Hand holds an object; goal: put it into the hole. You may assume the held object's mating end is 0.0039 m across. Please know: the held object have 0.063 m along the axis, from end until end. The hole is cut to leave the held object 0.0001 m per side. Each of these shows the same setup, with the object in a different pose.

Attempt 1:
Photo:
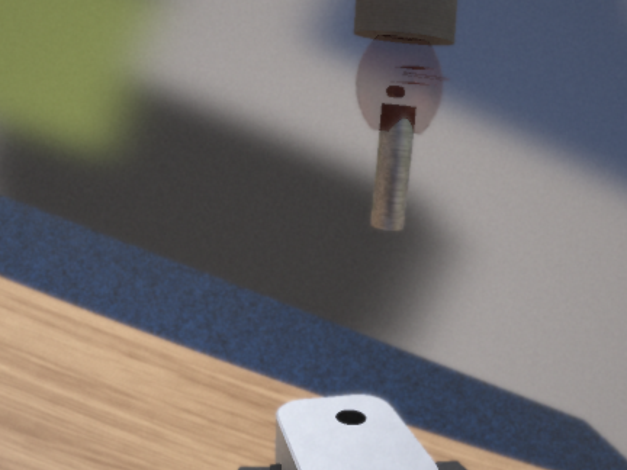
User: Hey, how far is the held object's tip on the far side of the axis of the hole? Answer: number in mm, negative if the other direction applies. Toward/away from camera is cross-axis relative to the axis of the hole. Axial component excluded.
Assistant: -1.3
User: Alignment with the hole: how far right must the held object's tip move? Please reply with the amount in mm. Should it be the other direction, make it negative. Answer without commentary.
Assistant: -2.5
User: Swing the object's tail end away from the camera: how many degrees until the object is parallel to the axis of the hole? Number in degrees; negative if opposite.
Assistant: 1.5
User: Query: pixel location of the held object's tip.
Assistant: (386, 226)
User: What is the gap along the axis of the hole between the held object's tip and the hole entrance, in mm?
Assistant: 26.0 mm

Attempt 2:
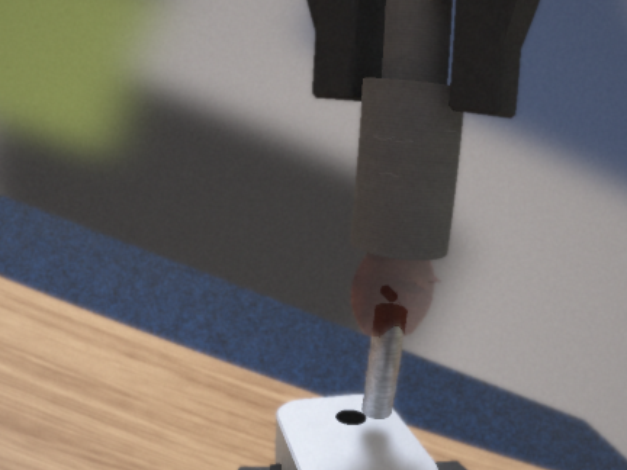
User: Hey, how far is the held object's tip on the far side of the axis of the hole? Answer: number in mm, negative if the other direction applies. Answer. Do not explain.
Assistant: -2.5
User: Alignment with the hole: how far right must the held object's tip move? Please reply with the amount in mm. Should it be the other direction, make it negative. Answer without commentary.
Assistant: -3.2
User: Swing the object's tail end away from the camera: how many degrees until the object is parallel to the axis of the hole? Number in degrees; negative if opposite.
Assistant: 1.1
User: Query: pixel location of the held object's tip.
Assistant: (376, 411)
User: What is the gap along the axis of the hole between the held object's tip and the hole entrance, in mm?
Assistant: 2.6 mm

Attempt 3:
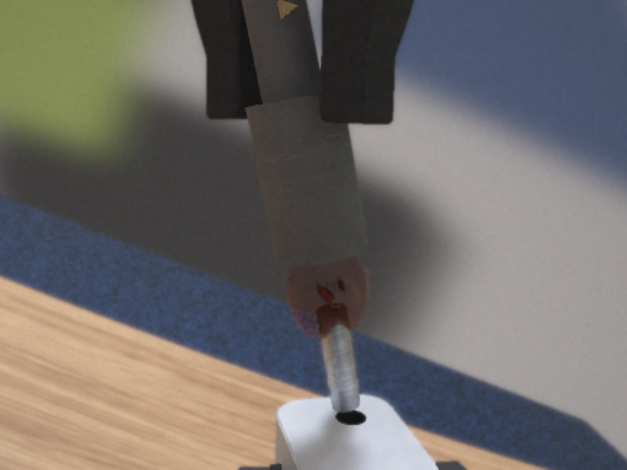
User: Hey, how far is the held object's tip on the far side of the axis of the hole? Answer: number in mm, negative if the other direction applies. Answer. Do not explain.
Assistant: 1.1
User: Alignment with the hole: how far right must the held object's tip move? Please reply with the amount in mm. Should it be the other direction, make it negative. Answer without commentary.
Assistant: 0.8
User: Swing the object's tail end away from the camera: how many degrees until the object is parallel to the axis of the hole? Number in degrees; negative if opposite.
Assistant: 2.9
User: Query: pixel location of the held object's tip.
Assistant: (346, 405)
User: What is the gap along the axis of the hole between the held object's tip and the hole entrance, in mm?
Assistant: 1.2 mm

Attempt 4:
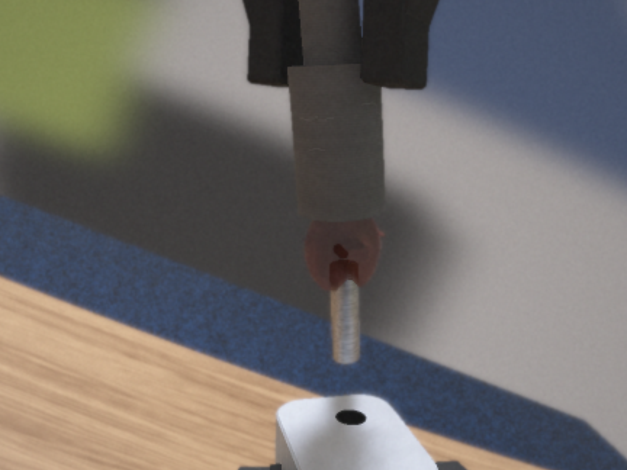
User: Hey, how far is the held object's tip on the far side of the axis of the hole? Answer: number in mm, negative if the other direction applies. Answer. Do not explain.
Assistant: 7.9
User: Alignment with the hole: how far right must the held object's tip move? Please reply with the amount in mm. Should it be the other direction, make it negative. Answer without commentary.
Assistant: 1.3
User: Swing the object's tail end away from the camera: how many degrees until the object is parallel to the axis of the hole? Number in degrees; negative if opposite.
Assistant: 6.1
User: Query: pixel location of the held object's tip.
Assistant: (346, 357)
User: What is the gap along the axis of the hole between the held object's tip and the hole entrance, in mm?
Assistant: 5.1 mm

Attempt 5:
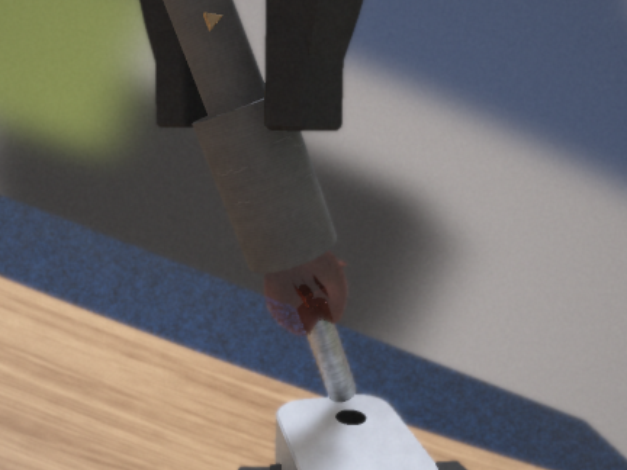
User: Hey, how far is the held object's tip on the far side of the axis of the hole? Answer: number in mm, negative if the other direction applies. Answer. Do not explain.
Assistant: 2.5
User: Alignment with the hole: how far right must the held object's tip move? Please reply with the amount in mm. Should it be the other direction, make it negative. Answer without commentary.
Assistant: 1.3
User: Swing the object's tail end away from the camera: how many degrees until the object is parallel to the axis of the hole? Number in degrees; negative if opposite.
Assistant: 8.5
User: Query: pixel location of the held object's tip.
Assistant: (343, 394)
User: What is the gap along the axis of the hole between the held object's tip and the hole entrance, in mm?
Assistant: 2.1 mm

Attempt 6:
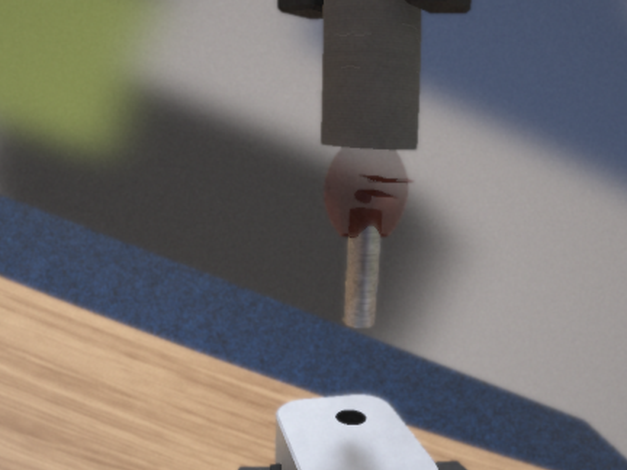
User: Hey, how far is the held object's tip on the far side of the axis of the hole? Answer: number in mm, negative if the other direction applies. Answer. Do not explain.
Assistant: 0.0
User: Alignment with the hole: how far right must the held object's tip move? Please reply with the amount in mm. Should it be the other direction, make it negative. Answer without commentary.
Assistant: 0.0
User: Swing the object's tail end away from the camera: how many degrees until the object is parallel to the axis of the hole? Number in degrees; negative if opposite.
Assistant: 0.0
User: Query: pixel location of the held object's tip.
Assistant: (358, 322)
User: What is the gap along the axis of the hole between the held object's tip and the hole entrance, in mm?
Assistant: 13.5 mm

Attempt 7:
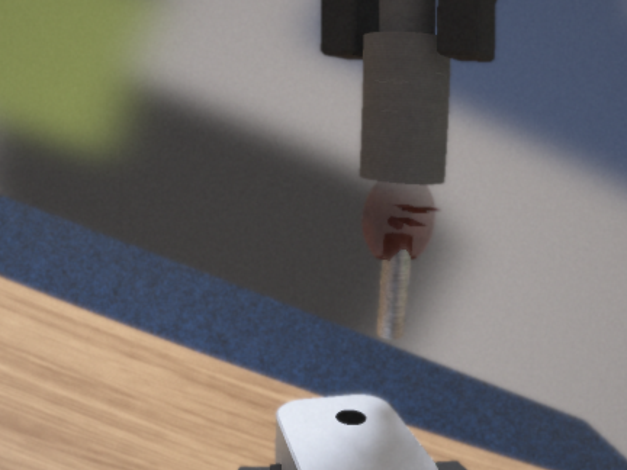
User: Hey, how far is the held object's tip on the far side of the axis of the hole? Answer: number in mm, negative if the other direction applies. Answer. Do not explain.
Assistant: 8.2
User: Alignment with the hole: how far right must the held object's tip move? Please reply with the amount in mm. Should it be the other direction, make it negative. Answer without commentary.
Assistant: -4.2
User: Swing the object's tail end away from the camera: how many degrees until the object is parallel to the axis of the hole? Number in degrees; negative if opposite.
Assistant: 0.0
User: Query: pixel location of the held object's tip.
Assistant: (390, 334)
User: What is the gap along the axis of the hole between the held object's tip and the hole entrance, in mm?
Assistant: 9.1 mm

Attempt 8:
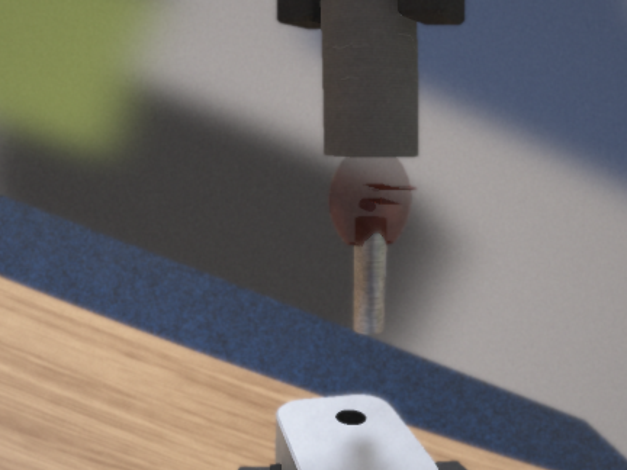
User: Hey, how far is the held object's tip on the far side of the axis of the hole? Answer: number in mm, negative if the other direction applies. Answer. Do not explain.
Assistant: 0.7
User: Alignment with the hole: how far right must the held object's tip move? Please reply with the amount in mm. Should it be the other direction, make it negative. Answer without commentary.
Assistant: -1.2
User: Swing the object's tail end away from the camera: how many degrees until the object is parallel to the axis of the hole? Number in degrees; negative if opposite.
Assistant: -1.2
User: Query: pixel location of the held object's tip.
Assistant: (368, 329)
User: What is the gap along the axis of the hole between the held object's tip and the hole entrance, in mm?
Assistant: 12.4 mm
